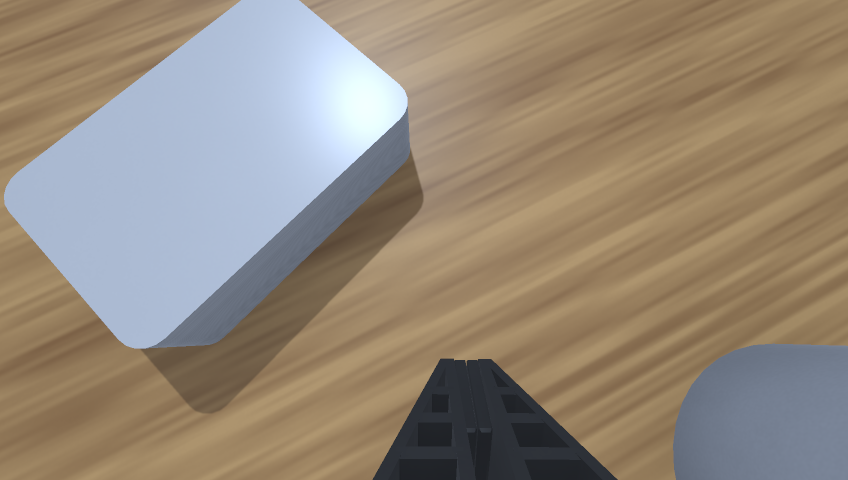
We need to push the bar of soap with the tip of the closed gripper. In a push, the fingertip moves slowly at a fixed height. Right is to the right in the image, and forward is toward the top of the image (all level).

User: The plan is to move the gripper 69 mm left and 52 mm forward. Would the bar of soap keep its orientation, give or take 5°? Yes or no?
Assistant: No

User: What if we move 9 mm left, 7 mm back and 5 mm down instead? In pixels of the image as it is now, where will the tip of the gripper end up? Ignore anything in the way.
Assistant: (424, 413)
